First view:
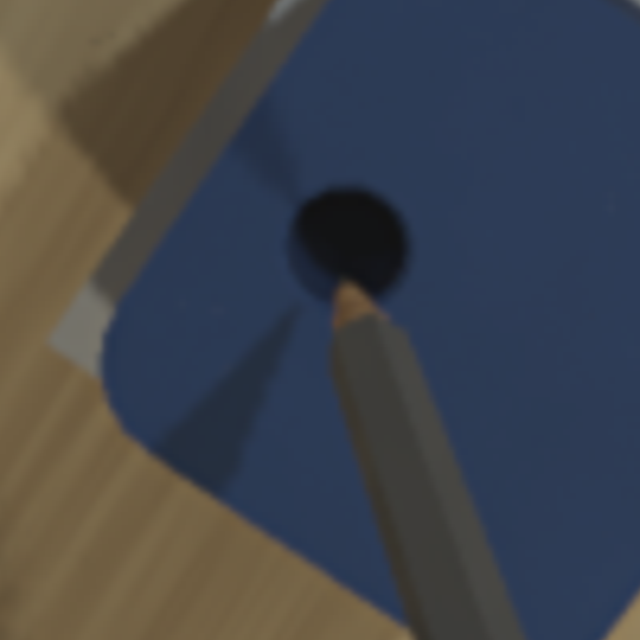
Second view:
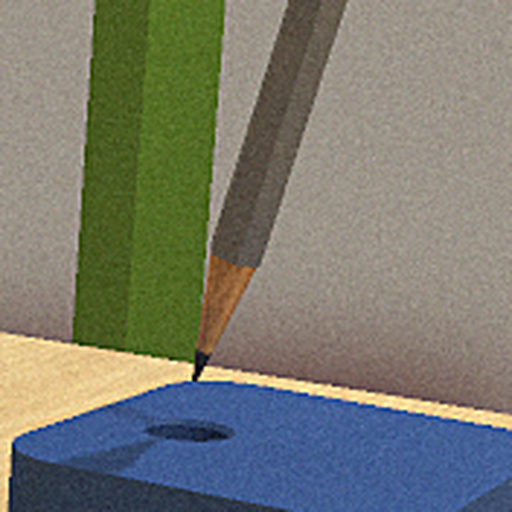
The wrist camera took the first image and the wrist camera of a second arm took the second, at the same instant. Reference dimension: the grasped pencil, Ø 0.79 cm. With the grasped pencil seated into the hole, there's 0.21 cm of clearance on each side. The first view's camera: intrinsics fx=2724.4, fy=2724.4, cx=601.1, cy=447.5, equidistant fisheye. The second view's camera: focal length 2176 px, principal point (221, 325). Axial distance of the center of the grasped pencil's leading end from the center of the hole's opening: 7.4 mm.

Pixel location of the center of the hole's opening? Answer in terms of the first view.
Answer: (344, 248)

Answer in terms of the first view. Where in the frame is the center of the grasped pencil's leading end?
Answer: (342, 278)

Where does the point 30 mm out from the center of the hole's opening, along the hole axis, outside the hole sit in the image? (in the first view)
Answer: (318, 310)

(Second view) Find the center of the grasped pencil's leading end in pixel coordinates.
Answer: (194, 380)

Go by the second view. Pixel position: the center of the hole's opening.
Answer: (186, 429)

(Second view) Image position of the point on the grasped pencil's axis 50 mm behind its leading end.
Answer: (305, 37)

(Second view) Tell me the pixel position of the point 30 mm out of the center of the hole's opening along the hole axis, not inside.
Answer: (202, 216)

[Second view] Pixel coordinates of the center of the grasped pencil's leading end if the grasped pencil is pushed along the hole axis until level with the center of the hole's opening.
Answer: (190, 432)

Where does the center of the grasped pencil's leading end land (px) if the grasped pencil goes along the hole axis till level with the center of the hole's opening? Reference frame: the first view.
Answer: (348, 264)

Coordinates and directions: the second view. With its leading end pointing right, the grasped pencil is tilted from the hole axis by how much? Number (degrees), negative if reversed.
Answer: -13

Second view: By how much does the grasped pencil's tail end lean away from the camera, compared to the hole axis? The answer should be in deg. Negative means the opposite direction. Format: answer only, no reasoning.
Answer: -8

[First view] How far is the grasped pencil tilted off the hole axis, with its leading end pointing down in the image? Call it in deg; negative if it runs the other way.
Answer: -10

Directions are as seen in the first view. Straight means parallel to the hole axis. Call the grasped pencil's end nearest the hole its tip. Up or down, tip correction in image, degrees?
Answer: Down 10°

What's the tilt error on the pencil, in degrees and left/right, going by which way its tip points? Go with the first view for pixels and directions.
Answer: 11° left

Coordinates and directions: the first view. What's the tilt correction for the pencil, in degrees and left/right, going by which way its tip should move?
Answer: 11° right

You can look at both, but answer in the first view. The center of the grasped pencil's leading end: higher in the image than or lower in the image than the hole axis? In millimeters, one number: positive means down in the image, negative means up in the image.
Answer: 1.6

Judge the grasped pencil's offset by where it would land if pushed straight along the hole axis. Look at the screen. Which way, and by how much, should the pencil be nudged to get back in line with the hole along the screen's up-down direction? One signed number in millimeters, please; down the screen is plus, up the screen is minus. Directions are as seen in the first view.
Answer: -1.6 mm
